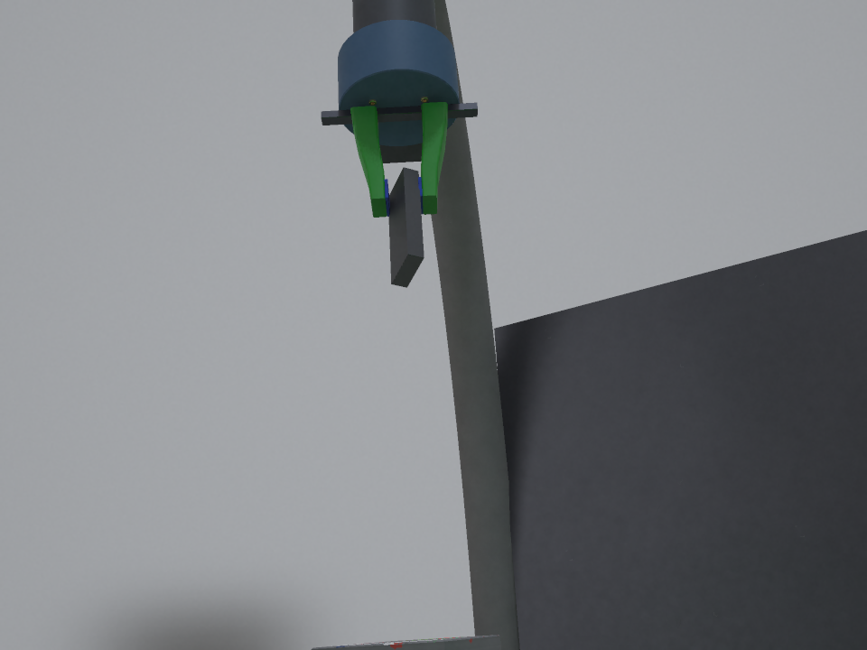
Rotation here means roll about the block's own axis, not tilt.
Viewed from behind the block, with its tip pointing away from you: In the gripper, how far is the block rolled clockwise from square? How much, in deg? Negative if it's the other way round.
-23
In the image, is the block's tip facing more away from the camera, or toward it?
toward
